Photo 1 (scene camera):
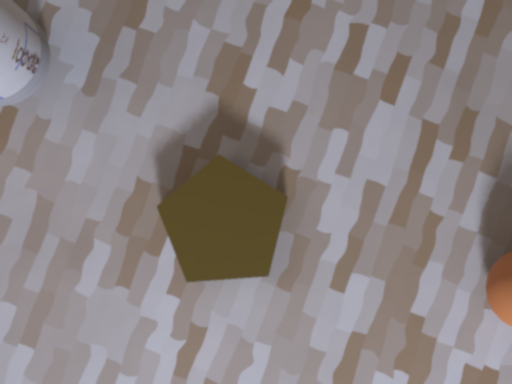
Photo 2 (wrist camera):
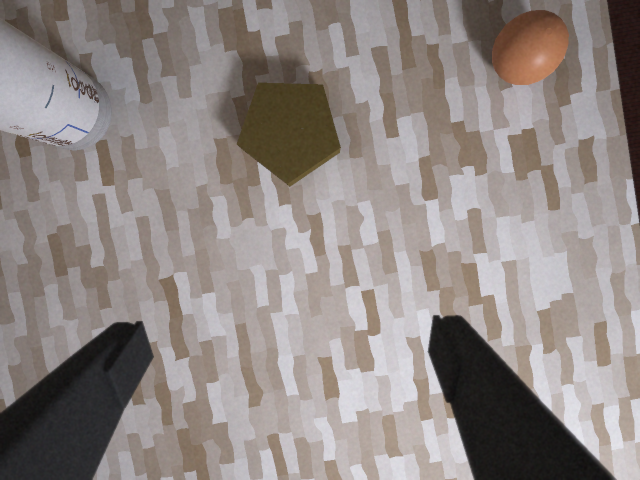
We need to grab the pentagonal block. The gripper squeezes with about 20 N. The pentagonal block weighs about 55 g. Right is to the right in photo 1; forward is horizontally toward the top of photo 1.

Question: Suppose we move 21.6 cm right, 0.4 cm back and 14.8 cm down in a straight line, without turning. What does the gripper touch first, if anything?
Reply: Nothing
